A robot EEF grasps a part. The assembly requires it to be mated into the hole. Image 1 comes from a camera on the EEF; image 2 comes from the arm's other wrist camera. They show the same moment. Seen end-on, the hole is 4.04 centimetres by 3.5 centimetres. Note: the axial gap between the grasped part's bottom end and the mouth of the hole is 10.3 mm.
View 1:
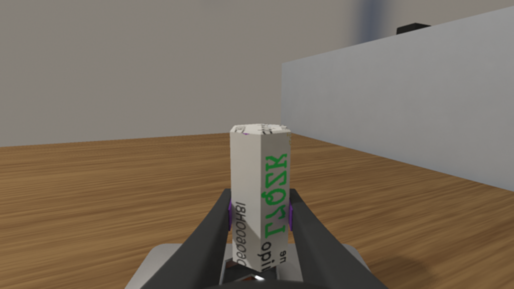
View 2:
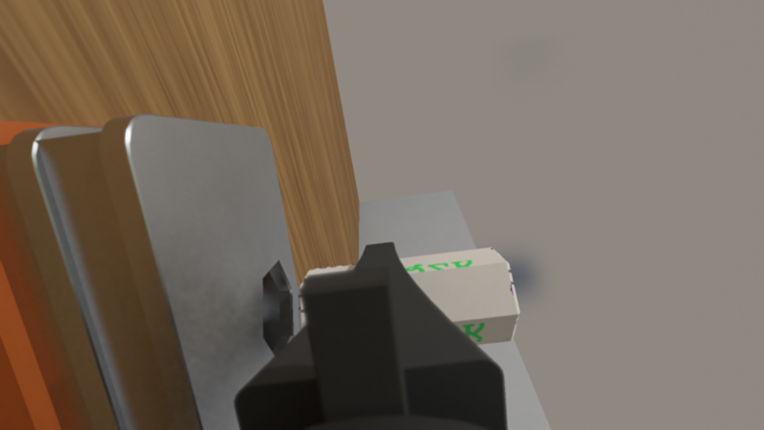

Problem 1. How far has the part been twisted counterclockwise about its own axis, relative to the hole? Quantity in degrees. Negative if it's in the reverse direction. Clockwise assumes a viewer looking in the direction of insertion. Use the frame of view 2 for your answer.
0.0
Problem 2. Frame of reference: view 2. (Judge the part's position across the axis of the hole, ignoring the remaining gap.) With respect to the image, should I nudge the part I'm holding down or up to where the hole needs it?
up
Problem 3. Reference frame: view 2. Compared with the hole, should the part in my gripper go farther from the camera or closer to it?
It should go closer to the camera.
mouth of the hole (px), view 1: [250, 271]
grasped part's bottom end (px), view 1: [259, 252]
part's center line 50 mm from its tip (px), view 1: [260, 181]
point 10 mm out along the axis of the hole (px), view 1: [250, 257]
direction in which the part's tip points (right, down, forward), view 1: [0.00, 0.98, 0.20]
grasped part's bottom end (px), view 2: [309, 314]
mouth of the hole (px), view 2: [279, 310]
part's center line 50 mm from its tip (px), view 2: [424, 301]
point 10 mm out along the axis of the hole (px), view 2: [303, 307]
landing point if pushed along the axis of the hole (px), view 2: [285, 317]
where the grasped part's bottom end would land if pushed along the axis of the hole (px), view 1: [259, 265]
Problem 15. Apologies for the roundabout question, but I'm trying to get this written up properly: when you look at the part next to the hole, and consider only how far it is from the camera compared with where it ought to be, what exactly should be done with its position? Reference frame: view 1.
Move it closer to the camera
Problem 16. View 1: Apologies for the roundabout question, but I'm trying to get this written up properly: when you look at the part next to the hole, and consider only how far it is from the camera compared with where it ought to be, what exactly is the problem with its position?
It's too far from the camera
